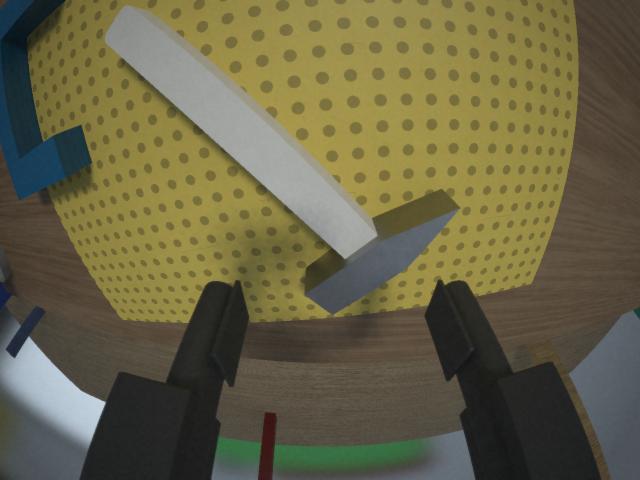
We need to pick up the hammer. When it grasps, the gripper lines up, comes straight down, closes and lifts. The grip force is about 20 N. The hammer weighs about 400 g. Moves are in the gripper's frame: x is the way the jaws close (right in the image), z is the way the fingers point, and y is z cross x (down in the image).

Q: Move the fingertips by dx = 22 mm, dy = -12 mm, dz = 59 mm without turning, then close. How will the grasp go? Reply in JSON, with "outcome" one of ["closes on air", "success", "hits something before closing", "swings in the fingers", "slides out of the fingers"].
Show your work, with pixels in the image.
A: Open fingertips: [307, 202] and [435, 206]
Their height above the table: 6 mm
Way in: a finger hits the hammer at [451, 211].
Answer: {"outcome": "hits something before closing"}

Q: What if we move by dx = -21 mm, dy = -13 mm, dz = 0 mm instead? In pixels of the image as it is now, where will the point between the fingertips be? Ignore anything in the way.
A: [279, 275]

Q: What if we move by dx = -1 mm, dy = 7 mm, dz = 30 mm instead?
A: [334, 265]

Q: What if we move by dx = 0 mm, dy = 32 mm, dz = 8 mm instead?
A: [335, 335]

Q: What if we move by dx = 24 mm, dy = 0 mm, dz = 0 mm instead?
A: [403, 299]
